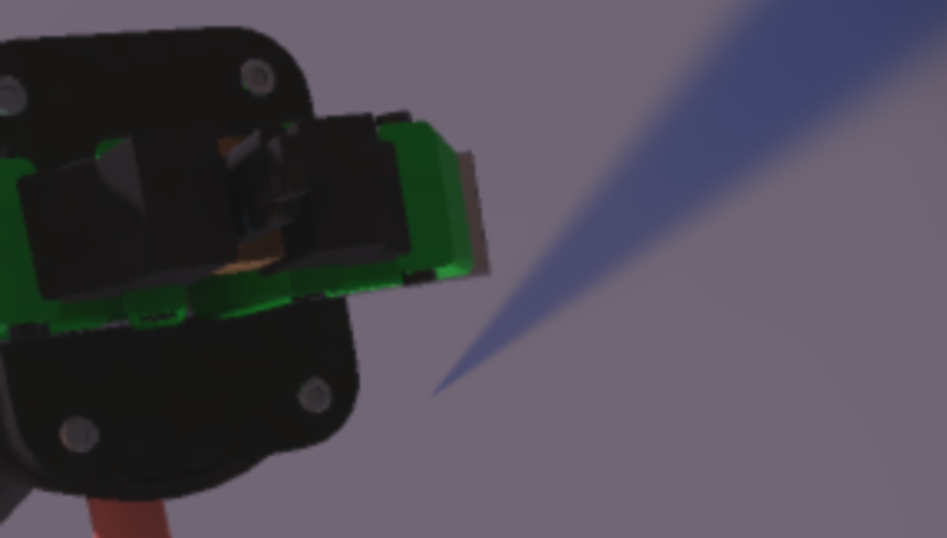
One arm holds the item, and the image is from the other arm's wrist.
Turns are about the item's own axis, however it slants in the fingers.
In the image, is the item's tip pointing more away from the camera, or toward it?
Toward
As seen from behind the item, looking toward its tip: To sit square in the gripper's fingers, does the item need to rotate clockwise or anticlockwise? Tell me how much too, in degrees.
0°
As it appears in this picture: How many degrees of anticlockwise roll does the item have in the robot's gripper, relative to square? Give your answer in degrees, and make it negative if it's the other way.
0
